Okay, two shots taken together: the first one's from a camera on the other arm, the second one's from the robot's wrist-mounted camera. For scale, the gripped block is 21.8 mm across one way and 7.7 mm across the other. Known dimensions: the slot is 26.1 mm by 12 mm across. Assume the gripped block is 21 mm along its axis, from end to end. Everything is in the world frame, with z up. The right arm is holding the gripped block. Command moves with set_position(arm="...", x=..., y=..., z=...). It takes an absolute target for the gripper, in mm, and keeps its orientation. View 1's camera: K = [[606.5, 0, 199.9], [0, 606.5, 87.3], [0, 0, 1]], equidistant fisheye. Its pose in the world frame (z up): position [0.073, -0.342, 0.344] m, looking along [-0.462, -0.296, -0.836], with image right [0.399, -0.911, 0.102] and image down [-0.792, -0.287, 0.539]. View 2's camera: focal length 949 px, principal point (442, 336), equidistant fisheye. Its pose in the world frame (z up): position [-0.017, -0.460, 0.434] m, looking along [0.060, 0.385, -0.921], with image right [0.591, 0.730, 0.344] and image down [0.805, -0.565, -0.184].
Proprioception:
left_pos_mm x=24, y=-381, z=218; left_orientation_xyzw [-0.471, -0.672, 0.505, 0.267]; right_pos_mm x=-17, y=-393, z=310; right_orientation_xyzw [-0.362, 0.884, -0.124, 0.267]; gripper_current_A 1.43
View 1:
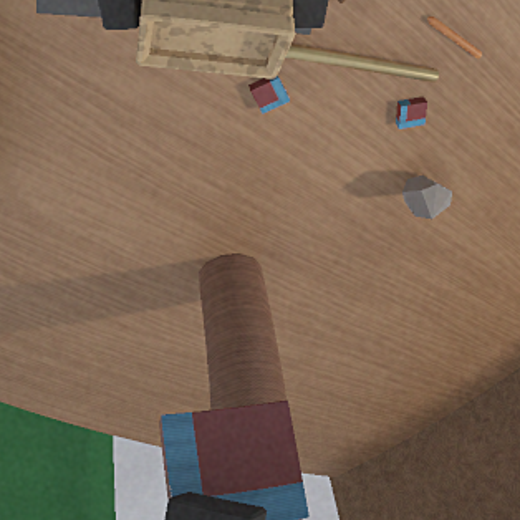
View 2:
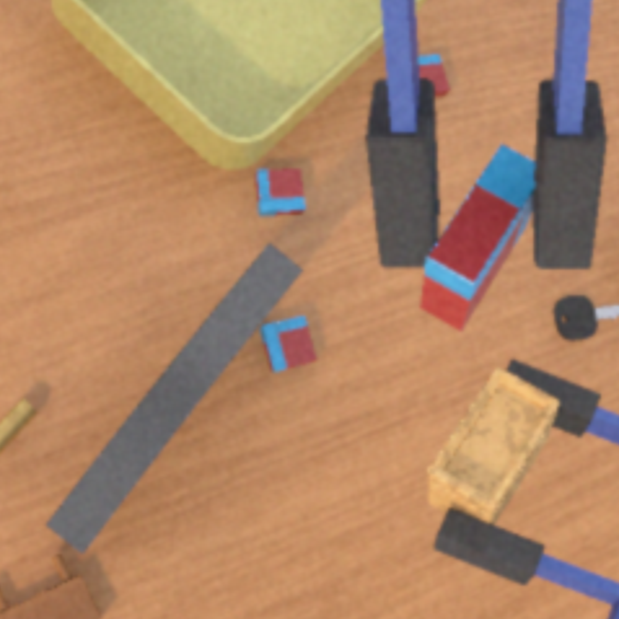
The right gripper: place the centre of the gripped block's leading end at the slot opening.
set_position(arm="right", x=18, y=-383, z=248)
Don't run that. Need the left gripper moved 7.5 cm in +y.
set_position(arm="left", x=24, y=-306, z=218)
